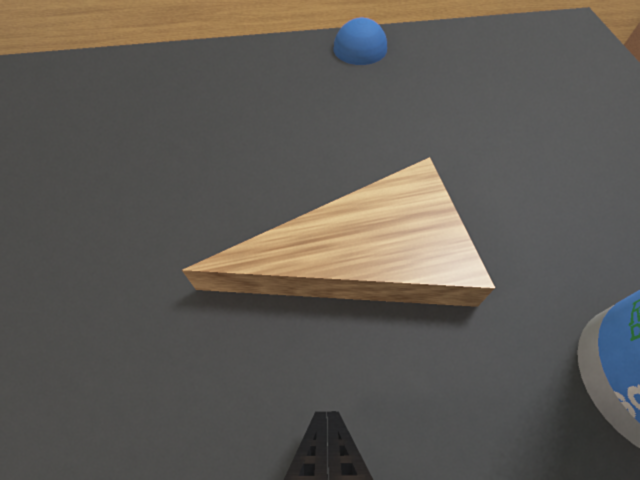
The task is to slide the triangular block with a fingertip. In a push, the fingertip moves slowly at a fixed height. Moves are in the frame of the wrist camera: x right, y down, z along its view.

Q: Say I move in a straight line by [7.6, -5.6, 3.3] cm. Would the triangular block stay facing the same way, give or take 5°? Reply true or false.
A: false
